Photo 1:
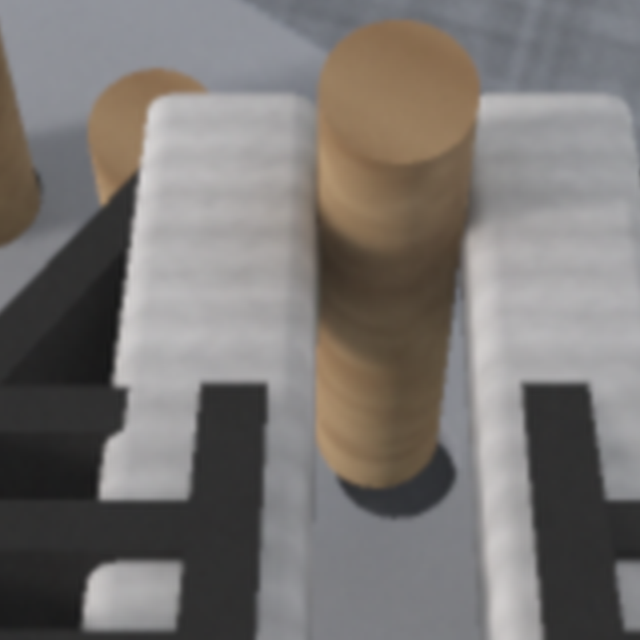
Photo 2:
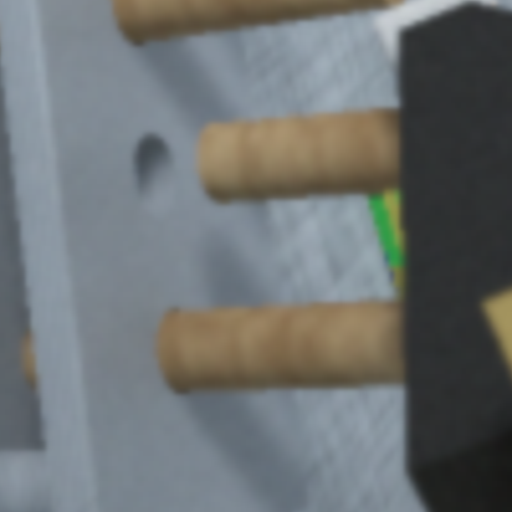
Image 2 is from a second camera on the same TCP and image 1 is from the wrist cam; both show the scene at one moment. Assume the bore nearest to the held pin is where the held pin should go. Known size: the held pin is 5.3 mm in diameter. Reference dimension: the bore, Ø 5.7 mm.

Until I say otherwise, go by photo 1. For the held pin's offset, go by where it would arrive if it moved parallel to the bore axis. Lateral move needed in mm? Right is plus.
0.9 mm
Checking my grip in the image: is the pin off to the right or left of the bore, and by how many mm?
Left, 0.9 mm
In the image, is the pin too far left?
Yes
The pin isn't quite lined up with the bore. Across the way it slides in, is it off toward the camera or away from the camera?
toward
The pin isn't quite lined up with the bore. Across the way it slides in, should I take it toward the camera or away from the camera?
away
